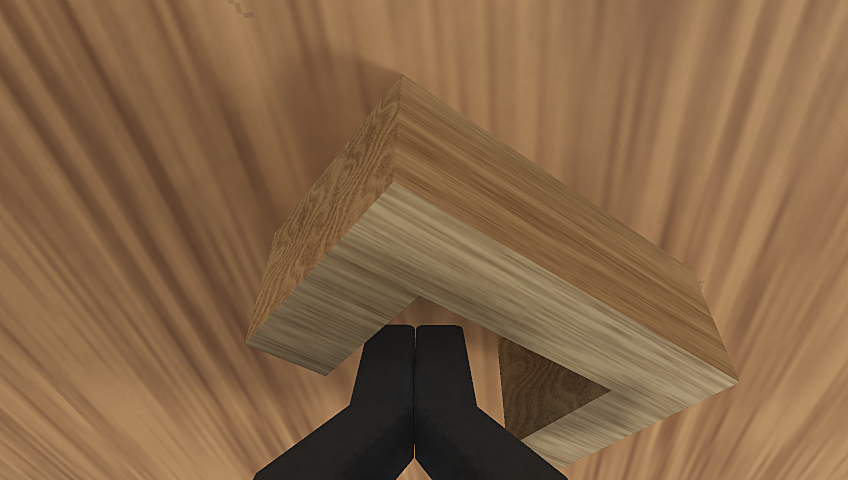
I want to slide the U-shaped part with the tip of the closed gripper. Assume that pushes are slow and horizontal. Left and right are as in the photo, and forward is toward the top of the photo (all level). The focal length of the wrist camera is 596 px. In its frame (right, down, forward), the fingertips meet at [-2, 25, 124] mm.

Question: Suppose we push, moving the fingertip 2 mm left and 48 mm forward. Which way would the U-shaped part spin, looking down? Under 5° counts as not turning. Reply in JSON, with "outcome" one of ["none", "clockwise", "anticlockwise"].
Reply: {"outcome": "clockwise"}

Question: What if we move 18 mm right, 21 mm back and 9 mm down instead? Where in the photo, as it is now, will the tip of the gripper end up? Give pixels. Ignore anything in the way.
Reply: [491, 376]
